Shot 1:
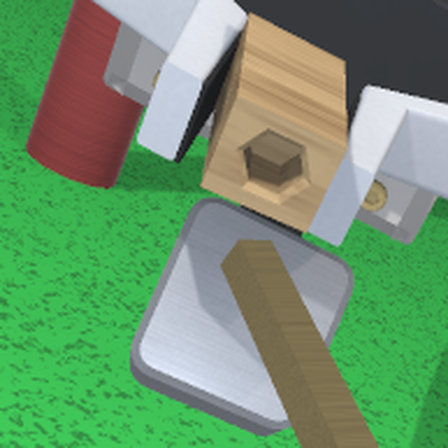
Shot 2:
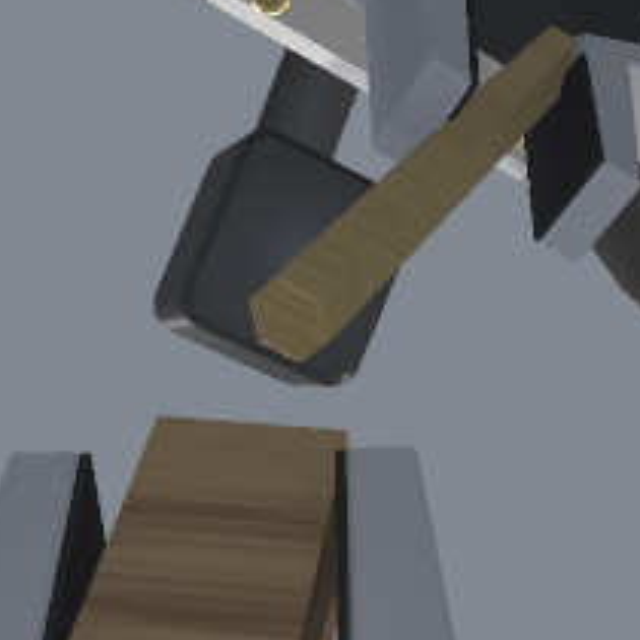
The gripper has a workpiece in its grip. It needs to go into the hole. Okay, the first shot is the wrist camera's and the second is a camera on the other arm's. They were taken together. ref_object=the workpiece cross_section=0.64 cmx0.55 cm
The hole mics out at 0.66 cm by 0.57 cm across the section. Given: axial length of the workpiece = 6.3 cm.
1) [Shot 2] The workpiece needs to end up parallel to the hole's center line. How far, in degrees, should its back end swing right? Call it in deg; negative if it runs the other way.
-16
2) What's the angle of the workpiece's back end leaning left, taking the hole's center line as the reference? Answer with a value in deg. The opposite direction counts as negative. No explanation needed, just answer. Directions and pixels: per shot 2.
-16
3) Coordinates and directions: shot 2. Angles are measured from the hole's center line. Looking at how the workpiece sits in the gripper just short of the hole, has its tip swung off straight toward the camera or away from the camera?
Its tip has swung 2° toward the camera.
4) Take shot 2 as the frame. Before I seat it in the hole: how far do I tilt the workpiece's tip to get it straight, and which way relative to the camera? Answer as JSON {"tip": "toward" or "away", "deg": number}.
{"tip": "away", "deg": 2}
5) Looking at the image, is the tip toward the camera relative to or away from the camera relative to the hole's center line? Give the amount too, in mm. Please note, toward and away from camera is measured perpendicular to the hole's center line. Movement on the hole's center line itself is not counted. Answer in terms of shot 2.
4 mm toward
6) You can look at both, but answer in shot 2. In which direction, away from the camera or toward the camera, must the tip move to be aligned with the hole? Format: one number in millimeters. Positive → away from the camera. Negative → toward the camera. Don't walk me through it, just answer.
4
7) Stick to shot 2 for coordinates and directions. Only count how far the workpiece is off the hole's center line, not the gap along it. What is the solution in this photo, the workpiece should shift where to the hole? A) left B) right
B
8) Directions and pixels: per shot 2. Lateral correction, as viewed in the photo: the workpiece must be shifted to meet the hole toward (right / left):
Right
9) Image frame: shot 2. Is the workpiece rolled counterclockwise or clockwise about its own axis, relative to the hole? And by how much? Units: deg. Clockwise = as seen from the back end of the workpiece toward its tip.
16° counterclockwise
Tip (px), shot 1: (251, 263)
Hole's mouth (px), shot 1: (273, 167)
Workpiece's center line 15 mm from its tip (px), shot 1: (293, 348)
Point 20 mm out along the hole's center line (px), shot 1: (266, 266)
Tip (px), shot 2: (287, 322)
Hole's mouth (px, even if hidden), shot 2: (256, 490)
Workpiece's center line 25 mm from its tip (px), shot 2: (420, 191)
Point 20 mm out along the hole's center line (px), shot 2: (307, 316)
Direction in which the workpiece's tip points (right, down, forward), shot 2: [-0.39, 0.54, -0.75]
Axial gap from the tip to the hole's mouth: 12 mm
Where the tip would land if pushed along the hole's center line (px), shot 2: (253, 431)
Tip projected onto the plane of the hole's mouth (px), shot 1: (257, 205)
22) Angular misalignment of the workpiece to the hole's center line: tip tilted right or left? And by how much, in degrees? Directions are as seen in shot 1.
17° left
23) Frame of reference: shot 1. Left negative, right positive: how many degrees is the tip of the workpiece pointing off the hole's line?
-17°
